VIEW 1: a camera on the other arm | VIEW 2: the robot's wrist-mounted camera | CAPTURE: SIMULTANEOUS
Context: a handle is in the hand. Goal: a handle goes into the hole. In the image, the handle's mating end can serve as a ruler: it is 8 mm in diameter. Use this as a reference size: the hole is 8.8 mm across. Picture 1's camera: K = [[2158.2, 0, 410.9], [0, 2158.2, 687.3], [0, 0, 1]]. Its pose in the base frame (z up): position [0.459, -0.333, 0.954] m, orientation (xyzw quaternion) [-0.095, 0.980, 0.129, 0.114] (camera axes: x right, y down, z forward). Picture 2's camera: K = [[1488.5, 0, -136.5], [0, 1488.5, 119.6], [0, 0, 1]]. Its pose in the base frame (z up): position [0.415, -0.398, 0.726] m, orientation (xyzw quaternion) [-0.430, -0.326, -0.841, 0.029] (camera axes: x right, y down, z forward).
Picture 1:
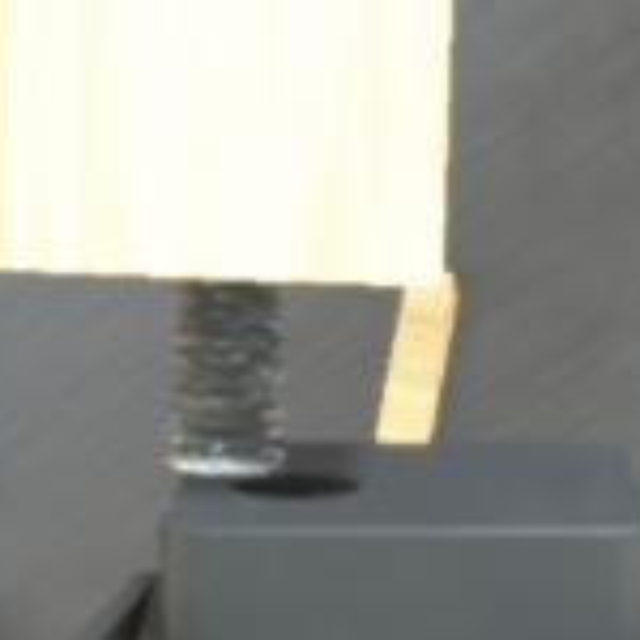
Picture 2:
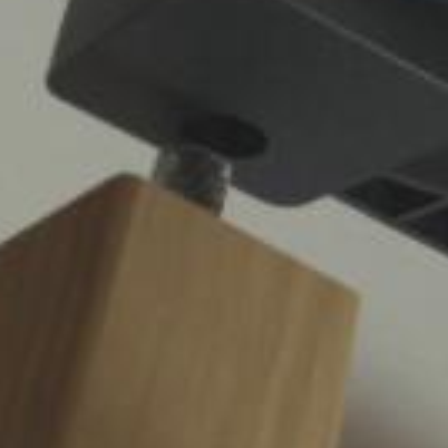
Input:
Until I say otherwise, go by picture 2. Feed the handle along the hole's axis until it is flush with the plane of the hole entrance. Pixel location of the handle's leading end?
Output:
[196, 151]
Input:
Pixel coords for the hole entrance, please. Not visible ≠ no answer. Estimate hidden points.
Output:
[223, 136]
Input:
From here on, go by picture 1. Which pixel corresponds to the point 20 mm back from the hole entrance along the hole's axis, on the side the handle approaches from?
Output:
[292, 181]
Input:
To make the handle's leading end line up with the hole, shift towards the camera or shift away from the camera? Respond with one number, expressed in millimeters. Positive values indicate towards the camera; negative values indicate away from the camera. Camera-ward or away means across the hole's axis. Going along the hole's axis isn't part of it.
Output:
0.3
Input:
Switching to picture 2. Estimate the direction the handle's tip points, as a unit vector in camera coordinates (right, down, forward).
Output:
[0.31, -0.82, 0.48]
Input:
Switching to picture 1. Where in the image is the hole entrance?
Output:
[296, 486]
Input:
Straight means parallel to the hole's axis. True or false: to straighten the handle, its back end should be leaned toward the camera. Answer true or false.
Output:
true
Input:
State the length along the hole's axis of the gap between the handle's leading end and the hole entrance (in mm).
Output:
1.3
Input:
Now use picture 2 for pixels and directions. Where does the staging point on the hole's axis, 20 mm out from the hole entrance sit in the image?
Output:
[183, 316]
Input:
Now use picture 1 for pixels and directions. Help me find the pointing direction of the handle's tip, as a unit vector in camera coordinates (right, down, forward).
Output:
[-0.04, 0.97, 0.24]
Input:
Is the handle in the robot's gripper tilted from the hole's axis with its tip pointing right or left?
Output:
left
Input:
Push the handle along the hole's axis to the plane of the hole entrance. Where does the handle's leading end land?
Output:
[225, 486]
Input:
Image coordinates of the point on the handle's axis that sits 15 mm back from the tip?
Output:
[229, 238]
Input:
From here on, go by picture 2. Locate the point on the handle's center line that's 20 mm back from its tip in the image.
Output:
[151, 334]
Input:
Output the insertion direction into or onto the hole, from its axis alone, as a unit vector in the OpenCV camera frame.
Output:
[0.29, -0.85, 0.44]
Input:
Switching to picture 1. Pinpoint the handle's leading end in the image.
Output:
[225, 466]
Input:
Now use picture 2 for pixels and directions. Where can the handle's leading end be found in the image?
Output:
[193, 162]
